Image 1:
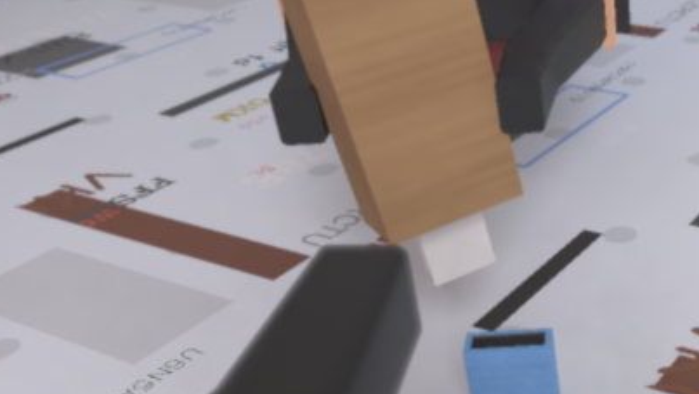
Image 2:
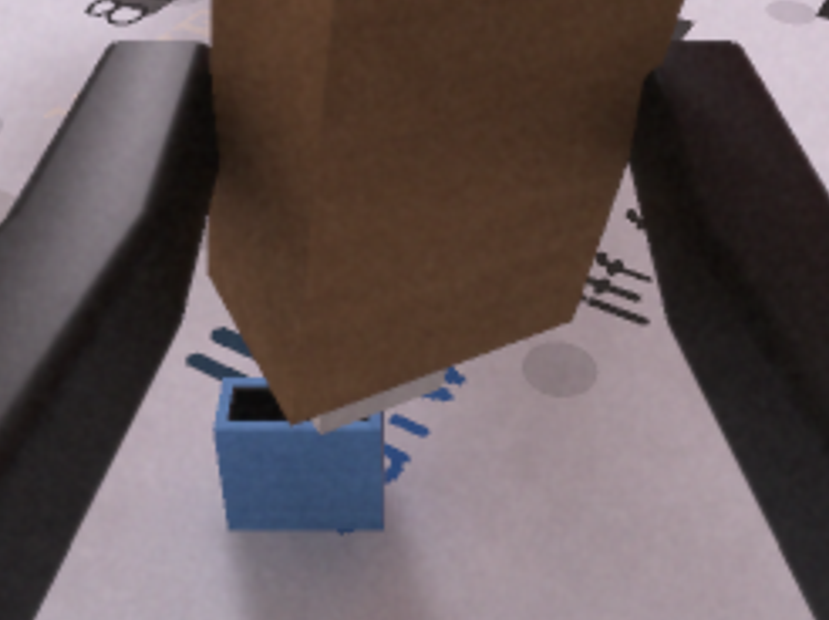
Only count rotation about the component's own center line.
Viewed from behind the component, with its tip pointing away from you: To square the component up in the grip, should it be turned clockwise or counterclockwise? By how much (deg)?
Clockwise, 29.8°

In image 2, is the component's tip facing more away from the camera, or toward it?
Away

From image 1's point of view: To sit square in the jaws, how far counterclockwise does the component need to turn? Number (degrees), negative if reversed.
-29.8

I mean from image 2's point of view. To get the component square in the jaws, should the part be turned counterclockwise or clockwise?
Clockwise
